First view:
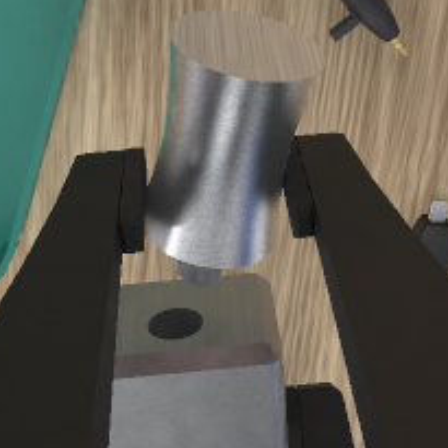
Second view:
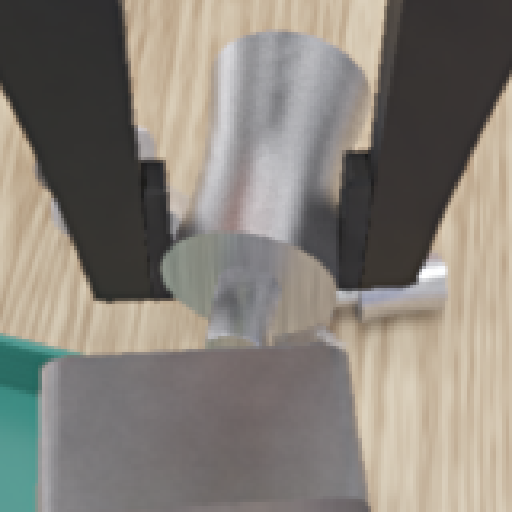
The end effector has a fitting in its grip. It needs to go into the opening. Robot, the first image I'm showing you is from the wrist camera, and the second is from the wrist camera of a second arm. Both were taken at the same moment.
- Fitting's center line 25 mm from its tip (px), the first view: (239, 81)
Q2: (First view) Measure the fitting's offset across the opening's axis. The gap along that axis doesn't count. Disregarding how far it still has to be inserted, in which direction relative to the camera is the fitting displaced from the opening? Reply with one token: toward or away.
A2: away
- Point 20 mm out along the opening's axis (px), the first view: (158, 164)
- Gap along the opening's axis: 0.0056 m
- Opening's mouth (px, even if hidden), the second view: (200, 391)
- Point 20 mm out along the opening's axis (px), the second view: (190, 220)
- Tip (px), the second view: (235, 352)
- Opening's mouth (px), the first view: (175, 323)
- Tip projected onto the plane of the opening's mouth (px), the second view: (239, 403)
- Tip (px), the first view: (198, 270)
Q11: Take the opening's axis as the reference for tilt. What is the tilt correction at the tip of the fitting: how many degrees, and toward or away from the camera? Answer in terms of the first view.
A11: 11° toward the camera
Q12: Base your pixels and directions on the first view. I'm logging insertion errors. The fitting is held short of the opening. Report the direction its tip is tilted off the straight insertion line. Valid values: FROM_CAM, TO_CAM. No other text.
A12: FROM_CAM
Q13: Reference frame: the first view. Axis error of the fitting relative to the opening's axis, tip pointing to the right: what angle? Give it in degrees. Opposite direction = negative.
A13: -13
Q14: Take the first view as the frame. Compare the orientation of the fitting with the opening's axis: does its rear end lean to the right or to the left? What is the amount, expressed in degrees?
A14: Right, 13°
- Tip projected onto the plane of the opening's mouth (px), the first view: (202, 311)
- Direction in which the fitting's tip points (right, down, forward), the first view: [-0.20, 0.85, 0.48]
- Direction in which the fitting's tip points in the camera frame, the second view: [-0.17, 0.89, -0.42]
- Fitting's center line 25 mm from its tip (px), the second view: (283, 126)
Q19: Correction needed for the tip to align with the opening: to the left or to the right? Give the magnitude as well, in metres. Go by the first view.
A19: Left, 0.0033 m
